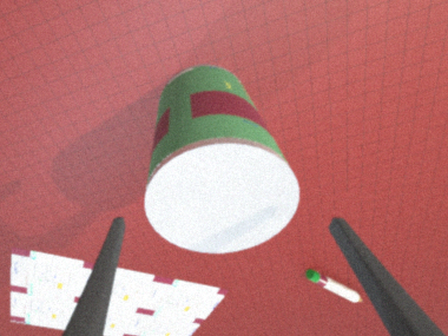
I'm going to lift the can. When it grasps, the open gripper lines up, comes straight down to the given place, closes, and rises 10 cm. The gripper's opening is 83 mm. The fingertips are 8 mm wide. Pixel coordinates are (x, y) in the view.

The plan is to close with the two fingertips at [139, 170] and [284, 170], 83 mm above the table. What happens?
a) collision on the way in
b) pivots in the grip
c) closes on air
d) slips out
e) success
e
